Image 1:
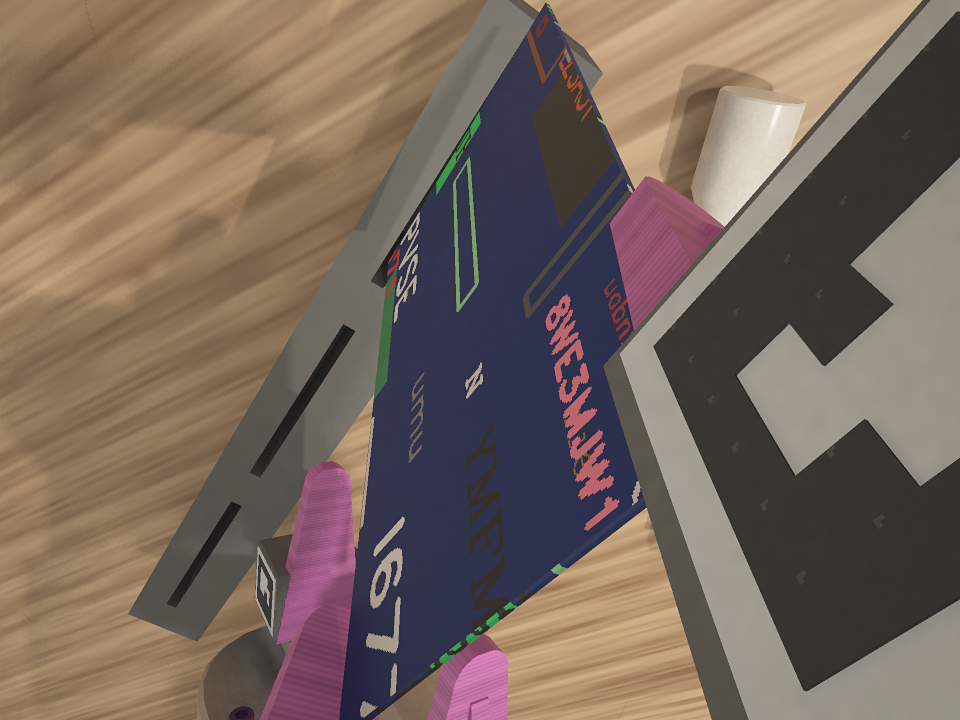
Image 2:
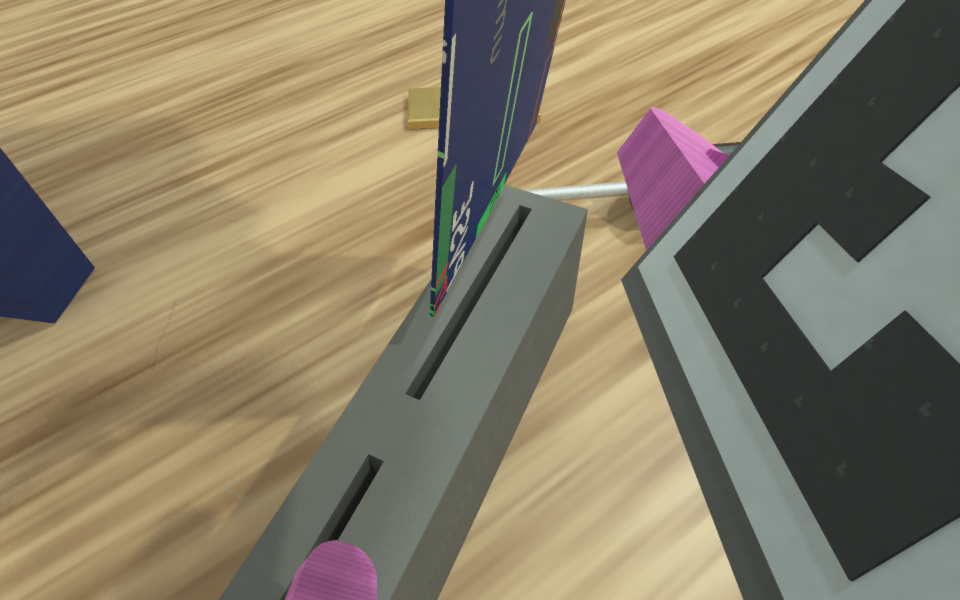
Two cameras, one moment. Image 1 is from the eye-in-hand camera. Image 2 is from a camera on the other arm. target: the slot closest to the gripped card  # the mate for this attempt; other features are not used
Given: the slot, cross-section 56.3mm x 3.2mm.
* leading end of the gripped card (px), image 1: (458, 150)
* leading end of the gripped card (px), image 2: (487, 212)
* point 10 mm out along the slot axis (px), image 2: (474, 259)
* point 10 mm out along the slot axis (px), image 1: (438, 196)
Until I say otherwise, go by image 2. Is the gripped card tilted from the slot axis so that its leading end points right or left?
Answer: left
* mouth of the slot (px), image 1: (443, 180)
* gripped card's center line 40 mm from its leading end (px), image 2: (515, 52)
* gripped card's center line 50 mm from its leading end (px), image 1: (466, 333)
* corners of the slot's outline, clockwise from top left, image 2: (519, 205), (532, 208), (419, 400), (404, 394)
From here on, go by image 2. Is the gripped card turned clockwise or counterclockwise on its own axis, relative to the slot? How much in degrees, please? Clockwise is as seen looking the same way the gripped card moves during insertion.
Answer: counterclockwise, 2.1 deg
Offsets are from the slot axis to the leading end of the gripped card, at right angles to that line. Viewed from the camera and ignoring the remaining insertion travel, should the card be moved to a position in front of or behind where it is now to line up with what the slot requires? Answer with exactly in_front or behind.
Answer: in_front
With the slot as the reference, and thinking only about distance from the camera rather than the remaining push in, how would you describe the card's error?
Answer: Further from the camera than the target
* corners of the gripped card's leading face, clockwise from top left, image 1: (540, 10), (544, 13), (395, 257), (391, 255)
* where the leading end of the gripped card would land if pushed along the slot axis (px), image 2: (488, 255)
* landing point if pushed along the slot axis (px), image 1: (464, 132)
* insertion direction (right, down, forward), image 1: [0.05, -0.53, 0.85]
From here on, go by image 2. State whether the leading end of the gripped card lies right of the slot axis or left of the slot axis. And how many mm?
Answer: right, 3 mm
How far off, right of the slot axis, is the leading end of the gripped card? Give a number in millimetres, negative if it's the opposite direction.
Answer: 3
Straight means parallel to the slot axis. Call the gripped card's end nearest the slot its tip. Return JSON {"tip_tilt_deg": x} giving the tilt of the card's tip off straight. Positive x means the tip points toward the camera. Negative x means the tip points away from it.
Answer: {"tip_tilt_deg": -9.7}
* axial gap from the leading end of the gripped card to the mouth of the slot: 13 mm
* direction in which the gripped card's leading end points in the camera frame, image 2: [-0.09, 0.47, 0.88]
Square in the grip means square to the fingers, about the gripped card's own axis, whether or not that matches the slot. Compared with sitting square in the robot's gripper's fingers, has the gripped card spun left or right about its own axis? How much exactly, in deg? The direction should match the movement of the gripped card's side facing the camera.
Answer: right, 0.5 deg
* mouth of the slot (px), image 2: (475, 290)
